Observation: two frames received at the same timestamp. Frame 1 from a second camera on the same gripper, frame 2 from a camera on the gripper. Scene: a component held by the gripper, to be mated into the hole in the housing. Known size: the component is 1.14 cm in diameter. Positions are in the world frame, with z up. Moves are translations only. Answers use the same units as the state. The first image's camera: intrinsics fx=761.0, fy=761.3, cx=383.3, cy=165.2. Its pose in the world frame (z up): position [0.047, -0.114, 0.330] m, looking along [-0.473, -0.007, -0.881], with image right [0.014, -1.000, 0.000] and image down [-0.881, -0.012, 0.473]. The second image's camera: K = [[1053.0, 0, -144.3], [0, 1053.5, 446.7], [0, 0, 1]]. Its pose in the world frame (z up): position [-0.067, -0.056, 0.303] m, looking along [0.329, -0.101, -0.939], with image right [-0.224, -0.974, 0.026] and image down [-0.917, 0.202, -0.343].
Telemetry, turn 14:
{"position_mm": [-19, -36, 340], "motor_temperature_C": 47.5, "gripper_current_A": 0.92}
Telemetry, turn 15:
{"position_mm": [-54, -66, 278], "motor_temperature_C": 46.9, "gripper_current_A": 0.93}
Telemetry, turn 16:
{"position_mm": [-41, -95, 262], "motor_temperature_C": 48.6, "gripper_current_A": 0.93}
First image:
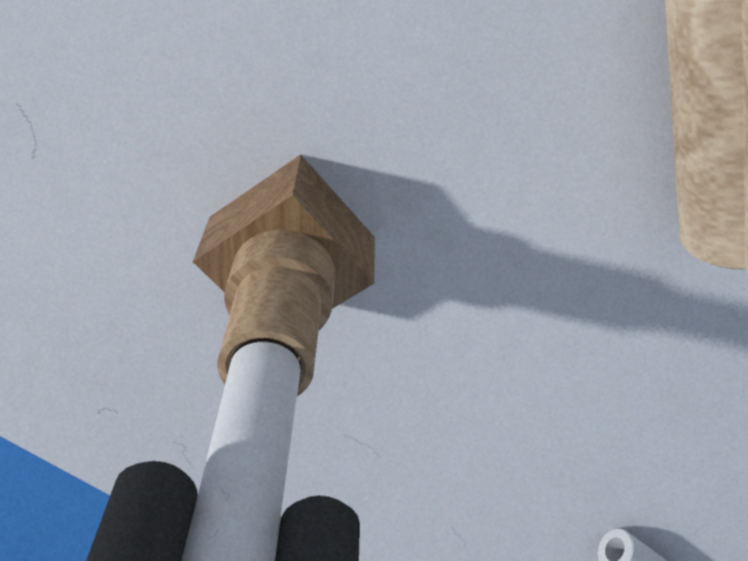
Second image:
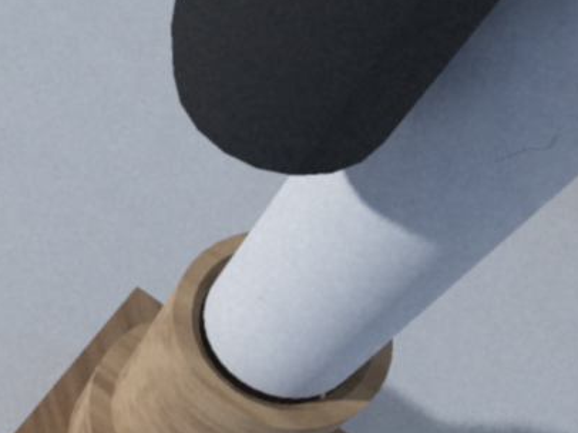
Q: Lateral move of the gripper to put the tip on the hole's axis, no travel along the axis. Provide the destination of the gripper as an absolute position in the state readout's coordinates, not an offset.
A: [-41, -95, 262]
